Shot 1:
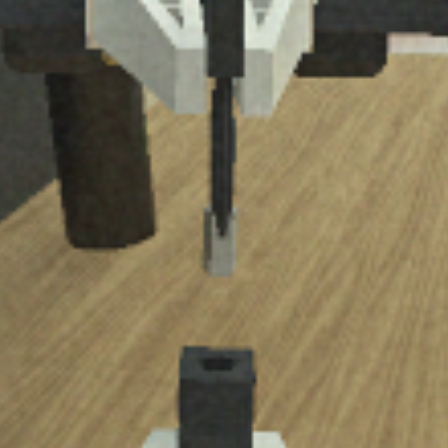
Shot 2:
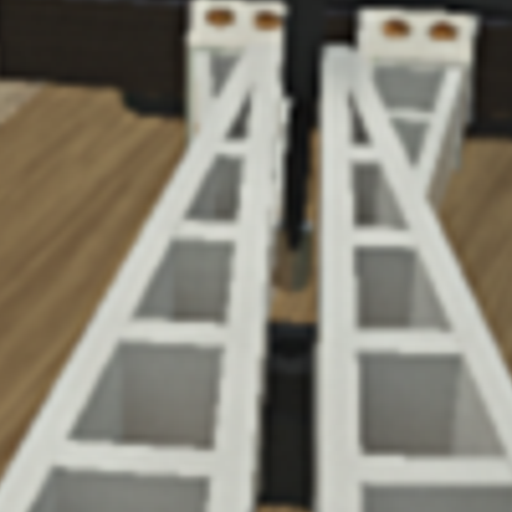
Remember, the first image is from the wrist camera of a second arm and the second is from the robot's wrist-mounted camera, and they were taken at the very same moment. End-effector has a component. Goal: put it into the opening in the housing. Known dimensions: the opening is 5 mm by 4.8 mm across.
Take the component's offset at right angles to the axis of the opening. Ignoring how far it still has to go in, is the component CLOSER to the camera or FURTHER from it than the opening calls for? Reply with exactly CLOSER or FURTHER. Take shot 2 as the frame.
CLOSER
